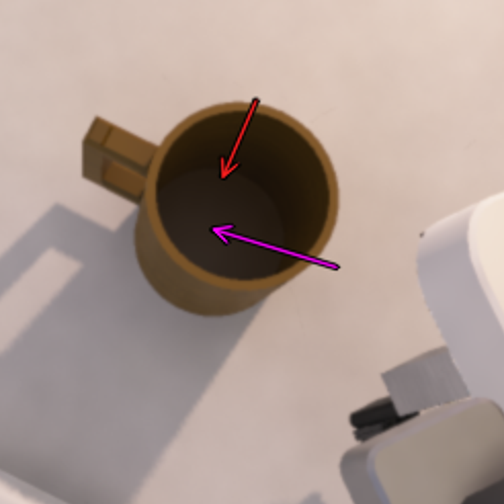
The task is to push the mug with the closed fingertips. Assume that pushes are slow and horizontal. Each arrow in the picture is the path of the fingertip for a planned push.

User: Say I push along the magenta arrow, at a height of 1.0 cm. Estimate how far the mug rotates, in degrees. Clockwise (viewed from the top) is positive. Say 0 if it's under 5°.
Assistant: 0
